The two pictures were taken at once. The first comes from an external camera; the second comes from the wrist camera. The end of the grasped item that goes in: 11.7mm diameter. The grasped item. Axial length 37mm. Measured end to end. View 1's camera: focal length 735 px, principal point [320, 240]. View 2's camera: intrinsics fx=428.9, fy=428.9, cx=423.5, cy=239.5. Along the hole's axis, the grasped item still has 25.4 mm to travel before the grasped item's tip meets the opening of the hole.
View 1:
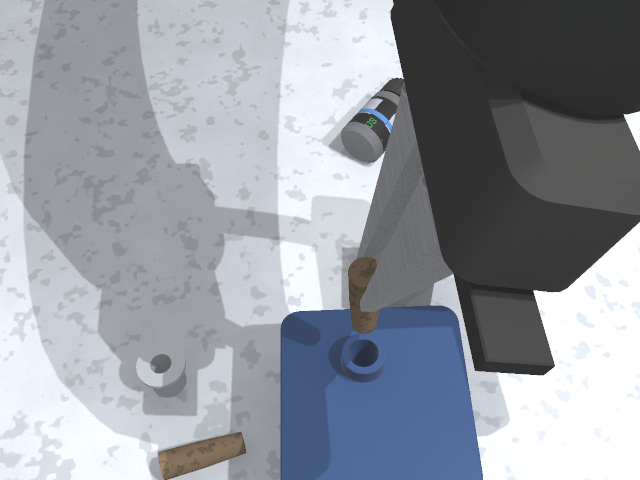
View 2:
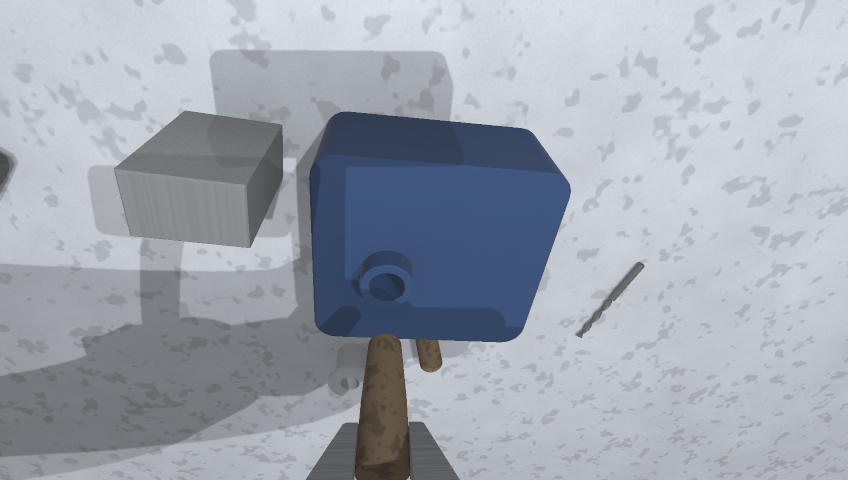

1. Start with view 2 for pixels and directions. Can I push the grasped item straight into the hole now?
Yes. It's lined up and straight, so guide it straight in.

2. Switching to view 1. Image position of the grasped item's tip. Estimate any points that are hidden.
[364, 323]

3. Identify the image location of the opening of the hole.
[363, 352]

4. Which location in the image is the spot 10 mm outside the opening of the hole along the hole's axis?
[363, 341]

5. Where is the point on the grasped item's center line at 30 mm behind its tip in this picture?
[365, 282]

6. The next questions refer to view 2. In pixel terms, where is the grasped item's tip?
[384, 345]

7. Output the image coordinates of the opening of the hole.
[386, 287]

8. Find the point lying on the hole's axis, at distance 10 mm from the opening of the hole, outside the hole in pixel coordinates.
[386, 308]

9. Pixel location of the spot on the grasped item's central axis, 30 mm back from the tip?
[383, 443]

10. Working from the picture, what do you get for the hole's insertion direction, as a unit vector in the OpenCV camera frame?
[-0.06, -0.57, 0.82]

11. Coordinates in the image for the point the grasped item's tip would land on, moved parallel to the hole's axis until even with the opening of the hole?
[386, 287]

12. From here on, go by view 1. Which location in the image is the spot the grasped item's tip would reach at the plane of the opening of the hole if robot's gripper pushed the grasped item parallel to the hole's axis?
[363, 352]
